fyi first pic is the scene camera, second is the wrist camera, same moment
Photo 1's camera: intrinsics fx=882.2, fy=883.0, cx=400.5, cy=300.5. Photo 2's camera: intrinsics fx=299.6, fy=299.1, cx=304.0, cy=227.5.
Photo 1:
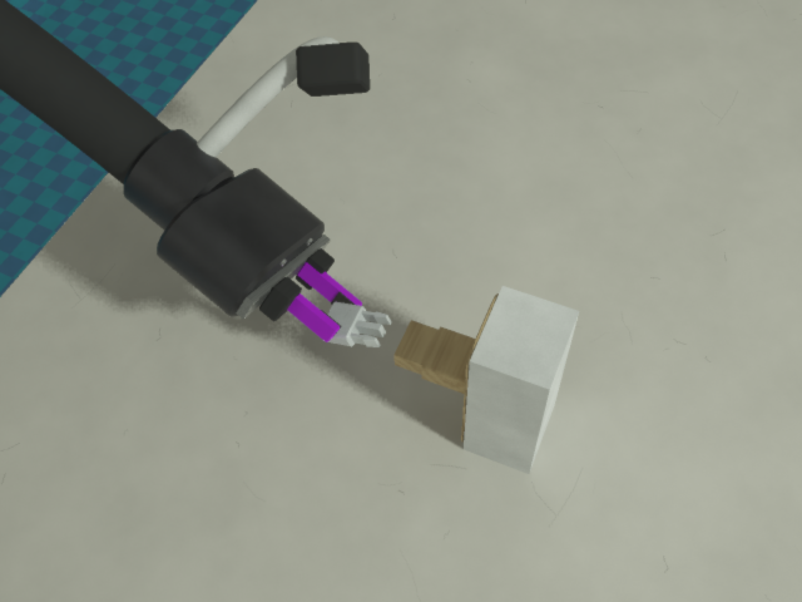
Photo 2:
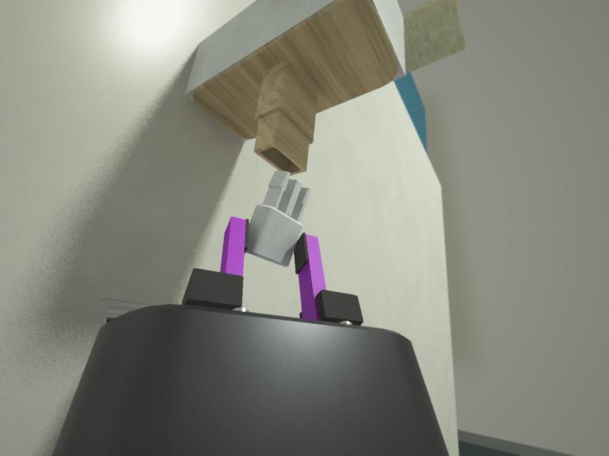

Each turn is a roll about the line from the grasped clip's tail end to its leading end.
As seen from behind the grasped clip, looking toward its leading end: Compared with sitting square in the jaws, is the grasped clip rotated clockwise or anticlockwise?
clockwise

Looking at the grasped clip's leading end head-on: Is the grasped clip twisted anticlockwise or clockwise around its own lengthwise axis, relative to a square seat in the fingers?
anticlockwise
